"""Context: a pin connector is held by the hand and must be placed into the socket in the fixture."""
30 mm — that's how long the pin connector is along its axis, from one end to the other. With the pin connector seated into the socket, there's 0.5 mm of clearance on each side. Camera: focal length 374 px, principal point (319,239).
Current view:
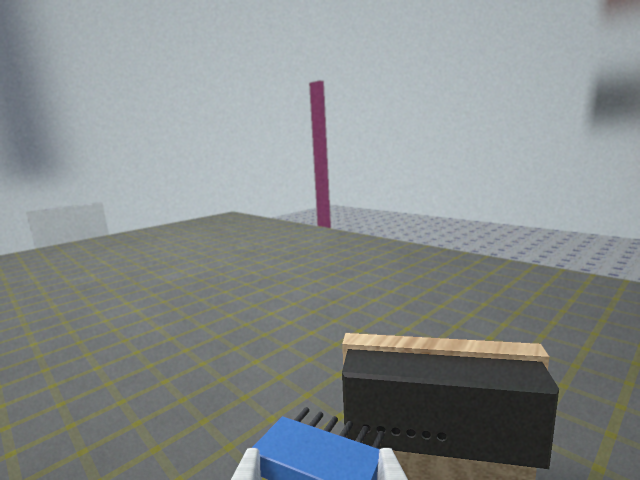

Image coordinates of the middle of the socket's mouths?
(403,432)

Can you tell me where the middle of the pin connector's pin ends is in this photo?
(342,421)

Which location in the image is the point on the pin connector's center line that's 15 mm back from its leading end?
(324,449)

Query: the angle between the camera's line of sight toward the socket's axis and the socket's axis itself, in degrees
41.8

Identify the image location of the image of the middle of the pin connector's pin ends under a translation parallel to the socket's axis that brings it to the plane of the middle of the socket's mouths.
(347,398)

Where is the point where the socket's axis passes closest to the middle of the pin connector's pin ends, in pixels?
(403,459)

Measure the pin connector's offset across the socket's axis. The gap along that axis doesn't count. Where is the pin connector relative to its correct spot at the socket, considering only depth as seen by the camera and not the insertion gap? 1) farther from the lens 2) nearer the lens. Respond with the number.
2

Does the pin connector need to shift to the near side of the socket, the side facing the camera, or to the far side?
far

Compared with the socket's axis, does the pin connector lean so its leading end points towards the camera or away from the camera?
away

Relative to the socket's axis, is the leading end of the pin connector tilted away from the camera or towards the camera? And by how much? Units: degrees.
9.6 degrees away

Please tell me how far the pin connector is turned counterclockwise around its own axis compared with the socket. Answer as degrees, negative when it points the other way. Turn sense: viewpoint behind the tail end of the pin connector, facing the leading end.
-4.6

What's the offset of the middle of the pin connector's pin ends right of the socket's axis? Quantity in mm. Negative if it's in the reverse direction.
-20.0

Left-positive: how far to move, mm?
-20.0 mm

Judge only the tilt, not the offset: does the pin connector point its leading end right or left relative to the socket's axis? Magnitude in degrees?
12.1 degrees right

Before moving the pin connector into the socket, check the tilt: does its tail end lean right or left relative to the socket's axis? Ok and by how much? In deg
12.1 degrees left

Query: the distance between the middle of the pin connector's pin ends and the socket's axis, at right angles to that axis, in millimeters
22.4
